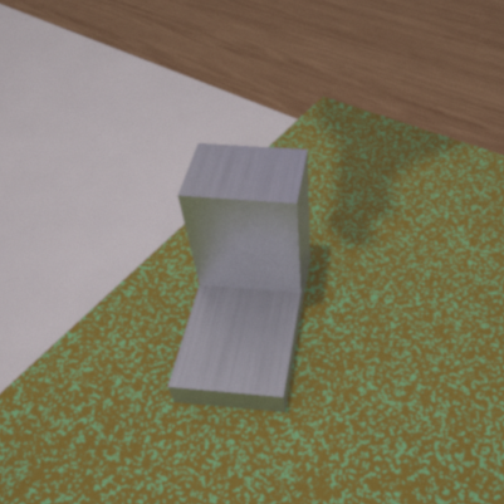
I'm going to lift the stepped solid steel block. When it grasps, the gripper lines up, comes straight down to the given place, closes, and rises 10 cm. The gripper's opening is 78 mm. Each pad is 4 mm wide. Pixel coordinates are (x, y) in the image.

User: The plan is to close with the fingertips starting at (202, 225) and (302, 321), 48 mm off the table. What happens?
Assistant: A finger hits the stepped solid steel block on the way in.
